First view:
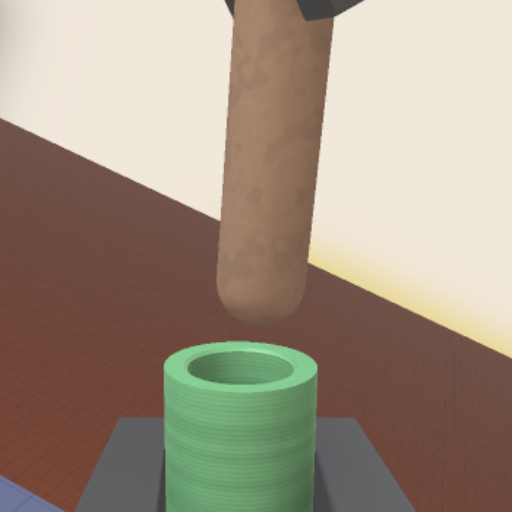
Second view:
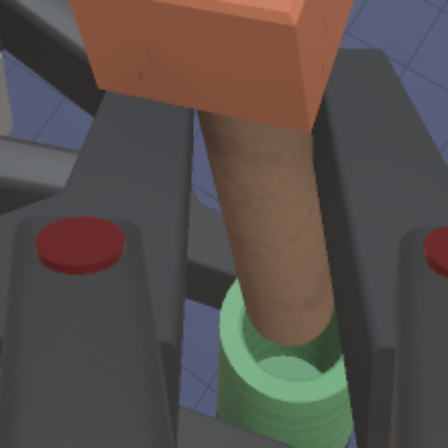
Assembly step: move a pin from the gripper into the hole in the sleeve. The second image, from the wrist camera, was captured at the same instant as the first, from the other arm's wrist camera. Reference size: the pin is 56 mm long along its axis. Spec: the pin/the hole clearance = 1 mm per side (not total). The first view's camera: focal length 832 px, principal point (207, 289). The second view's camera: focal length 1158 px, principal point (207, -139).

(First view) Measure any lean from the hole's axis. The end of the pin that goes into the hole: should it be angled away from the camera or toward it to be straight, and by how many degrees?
Toward the camera, 8°
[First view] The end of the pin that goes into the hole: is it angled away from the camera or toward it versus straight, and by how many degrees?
Away from the camera, 8°
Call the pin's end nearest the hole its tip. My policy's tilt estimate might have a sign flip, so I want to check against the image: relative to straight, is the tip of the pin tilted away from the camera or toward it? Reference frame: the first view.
The tip is tilted away from the camera.
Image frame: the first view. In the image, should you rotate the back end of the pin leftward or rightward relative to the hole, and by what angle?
Leftward, 4°
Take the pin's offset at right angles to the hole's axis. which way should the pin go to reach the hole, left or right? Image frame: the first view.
left
